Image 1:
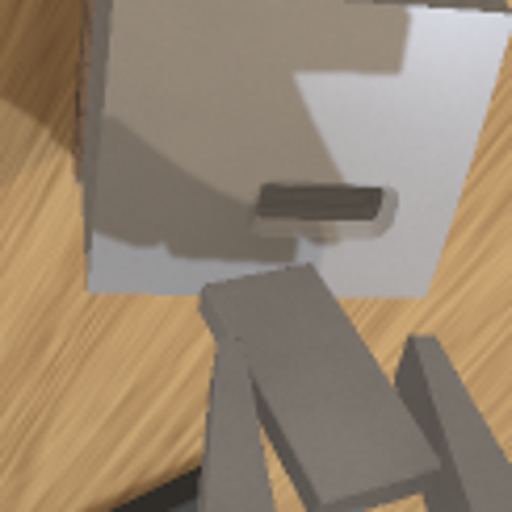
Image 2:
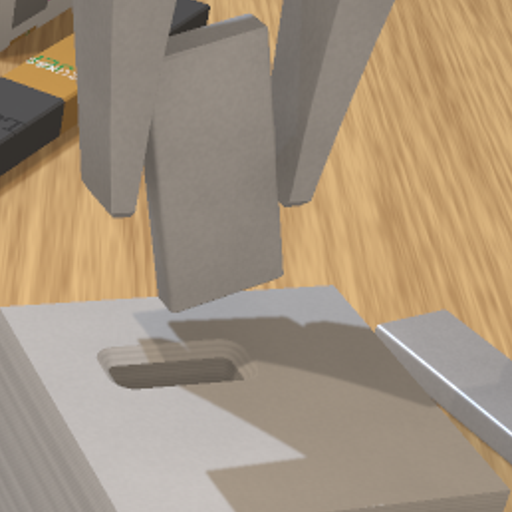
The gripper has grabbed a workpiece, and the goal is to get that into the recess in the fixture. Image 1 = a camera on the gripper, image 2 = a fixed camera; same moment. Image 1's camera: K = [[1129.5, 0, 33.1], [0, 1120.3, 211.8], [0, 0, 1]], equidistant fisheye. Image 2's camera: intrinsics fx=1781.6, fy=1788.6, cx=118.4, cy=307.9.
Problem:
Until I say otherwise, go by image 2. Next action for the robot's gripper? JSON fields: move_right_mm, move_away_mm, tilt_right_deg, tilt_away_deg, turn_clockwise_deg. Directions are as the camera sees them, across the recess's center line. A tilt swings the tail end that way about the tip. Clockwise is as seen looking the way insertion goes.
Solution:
{"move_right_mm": -3.8, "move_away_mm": -13.6, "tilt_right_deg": 14, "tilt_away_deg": 7, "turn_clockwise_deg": 2}
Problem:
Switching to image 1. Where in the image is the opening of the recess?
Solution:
(323, 210)
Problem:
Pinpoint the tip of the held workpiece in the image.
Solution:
(255, 285)
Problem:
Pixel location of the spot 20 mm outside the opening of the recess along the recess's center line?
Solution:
(350, 300)
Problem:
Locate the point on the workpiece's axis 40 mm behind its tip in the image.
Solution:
(374, 487)
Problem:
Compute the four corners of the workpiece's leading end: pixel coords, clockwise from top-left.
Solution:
(202, 284), (309, 262), (304, 285), (199, 308)
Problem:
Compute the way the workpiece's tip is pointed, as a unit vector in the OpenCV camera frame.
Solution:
[-0.27, -0.62, 0.73]
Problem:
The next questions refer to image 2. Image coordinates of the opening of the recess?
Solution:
(178, 363)
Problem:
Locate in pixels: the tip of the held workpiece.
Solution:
(221, 287)
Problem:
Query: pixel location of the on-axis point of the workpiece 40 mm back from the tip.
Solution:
(200, 47)
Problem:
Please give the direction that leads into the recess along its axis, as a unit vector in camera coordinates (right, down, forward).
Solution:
[-0.15, 0.85, 0.51]
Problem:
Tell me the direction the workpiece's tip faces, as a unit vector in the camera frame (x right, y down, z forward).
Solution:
[0.10, 0.81, 0.58]
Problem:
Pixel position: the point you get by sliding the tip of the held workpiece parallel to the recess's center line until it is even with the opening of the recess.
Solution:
(213, 322)
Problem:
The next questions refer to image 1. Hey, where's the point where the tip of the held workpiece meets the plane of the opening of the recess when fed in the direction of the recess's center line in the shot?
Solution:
(249, 258)
